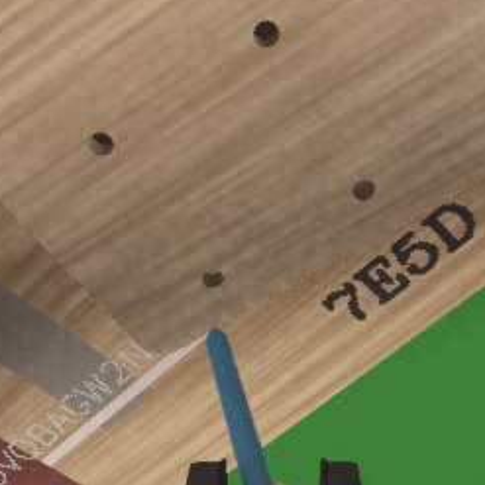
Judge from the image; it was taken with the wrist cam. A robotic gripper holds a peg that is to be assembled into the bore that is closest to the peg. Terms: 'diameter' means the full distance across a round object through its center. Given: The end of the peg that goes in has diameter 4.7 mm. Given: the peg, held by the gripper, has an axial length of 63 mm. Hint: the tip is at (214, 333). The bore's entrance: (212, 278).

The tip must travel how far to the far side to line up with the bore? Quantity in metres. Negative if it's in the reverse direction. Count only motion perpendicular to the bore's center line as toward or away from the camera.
0.0000
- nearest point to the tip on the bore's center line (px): (214, 333)
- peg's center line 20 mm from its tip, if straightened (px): (217, 398)
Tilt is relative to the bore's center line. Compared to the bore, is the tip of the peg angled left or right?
Left.
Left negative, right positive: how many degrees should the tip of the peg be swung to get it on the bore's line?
7°
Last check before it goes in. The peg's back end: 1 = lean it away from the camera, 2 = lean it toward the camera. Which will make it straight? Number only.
1
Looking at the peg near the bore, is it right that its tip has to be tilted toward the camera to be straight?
Yes
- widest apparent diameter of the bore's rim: 22 px
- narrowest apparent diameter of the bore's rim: 18 px
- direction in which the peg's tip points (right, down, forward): [-0.21, -0.46, 0.86]
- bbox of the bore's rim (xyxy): [201, 269, 223, 287]
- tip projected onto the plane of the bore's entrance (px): (212, 278)
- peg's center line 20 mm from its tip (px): (230, 388)
